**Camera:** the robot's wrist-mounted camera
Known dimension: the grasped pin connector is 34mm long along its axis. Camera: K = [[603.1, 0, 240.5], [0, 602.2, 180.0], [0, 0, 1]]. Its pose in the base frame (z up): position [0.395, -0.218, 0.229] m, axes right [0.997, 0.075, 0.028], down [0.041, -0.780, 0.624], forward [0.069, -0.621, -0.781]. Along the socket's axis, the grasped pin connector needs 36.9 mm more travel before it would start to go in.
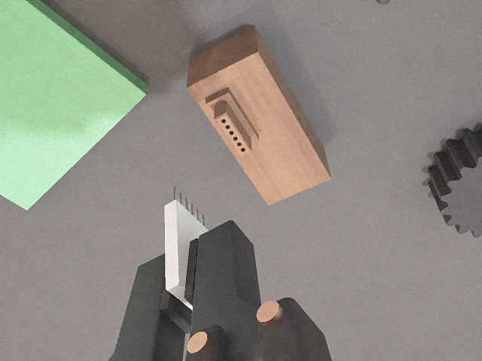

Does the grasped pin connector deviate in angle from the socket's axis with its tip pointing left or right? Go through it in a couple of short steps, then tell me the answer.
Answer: Tip at [188, 201]
10 mm back along its center line: [189, 228]
If it were straight, that would be at [186, 227]
The difference has a component of 3.1 px right
At about 3.98 px/mm, that's 3.1 / 3.98 = 0.8 mm
Its tail end leans asin(0.8 / 10) = 5° that way, so its tip points left
Answer: Left
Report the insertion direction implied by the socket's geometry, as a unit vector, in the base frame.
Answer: [0.00, 0.00, -1.00]
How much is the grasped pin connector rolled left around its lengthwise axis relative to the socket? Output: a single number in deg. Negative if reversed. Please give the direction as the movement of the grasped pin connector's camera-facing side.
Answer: 4
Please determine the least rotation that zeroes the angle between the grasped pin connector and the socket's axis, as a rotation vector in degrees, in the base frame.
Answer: [-2, -5, 0]
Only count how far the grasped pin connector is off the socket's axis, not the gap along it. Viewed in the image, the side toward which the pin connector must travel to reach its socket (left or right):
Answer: Right
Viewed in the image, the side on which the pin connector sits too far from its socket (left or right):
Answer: Left
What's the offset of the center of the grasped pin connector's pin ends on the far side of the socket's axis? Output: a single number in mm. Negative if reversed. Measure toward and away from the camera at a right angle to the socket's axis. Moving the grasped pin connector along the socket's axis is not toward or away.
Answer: -3.8
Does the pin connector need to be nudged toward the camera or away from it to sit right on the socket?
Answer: Away from it
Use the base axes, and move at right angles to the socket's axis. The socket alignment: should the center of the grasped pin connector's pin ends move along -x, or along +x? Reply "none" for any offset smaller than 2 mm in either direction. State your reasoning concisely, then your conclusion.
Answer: Move right ≈ 12.8 mm, along [1.00, 0.04, 0.00]
Move to the far side ≈ 3.8 mm, along [0.04, -1.00, 0.00]
x: 12.8 × 1.0 + 3.8 × 0.04 = 13.0 mm
Answer: +x
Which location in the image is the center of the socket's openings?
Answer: [233, 135]
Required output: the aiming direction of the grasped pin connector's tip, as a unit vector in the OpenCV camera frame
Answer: [-0.10, -0.65, 0.75]
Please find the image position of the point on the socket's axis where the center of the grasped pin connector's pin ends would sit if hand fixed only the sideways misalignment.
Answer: [236, 213]
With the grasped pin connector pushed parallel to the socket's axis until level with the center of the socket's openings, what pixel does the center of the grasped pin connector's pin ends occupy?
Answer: [193, 125]
